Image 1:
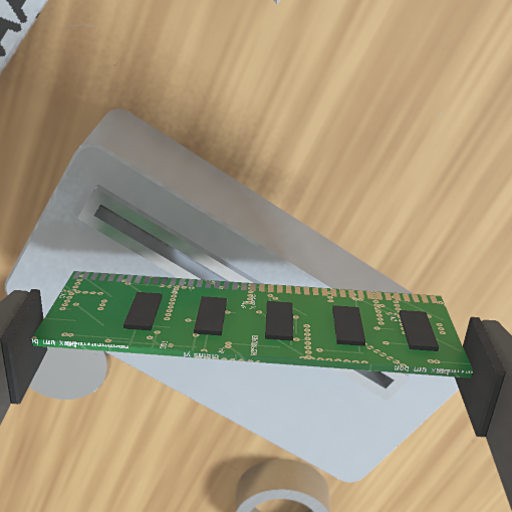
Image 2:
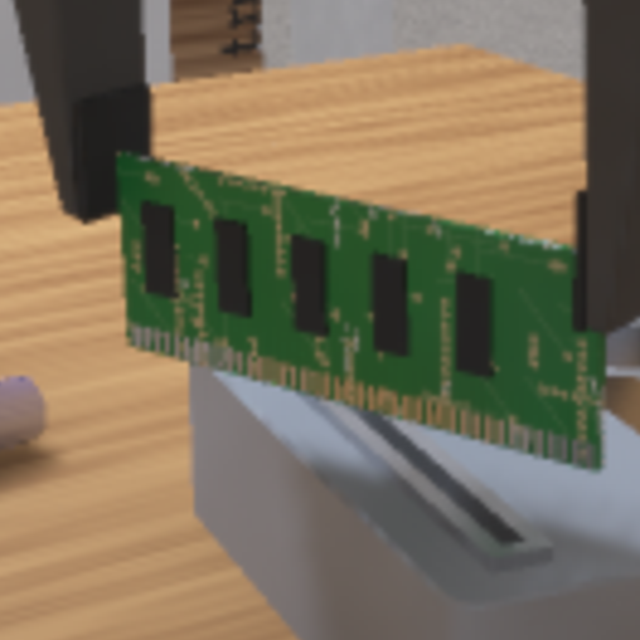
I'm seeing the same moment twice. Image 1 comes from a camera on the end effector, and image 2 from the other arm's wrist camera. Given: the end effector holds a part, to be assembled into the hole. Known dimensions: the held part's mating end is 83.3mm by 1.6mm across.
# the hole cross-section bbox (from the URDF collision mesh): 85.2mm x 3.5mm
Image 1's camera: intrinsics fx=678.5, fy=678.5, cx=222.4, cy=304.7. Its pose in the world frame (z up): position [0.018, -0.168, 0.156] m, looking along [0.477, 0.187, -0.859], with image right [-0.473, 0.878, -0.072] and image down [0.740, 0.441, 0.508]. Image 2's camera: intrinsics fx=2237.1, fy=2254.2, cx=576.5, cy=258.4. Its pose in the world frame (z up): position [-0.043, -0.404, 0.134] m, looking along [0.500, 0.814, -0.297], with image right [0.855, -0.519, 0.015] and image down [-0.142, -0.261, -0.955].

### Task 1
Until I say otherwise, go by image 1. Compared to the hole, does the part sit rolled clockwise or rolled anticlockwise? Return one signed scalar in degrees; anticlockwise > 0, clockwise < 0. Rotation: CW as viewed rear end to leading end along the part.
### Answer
30.7

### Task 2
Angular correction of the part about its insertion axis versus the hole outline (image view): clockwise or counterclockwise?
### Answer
clockwise

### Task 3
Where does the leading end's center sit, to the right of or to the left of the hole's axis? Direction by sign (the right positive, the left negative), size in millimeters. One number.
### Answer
0.4

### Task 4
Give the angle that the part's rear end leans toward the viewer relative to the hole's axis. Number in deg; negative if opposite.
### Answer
1.7

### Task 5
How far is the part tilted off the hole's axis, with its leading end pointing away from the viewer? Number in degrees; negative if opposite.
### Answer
1.7

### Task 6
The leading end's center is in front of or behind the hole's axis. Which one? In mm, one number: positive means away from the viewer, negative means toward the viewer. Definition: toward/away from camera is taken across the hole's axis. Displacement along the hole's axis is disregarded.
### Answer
-8.3

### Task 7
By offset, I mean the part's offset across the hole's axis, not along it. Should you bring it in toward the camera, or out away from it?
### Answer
Out away from it
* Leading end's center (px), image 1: (254, 285)
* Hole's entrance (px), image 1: (252, 302)
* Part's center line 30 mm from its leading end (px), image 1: (248, 358)
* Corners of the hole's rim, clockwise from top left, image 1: (101, 204), (393, 379), (385, 388), (94, 216)
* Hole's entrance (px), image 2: (388, 431)
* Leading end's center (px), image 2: (350, 404)
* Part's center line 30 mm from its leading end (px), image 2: (345, 200)
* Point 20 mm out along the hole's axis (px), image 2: (387, 300)
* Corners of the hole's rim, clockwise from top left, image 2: (278, 344), (298, 341), (525, 540), (501, 545)
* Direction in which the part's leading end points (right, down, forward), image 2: [-0.01, 0.95, 0.33]
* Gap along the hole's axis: 6.8 mm
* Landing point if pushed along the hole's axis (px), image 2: (351, 449)
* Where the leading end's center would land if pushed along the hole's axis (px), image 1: (255, 272)

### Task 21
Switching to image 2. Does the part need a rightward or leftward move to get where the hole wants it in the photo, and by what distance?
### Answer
Rightward, 5.4 mm

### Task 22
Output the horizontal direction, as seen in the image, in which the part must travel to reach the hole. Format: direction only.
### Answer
right
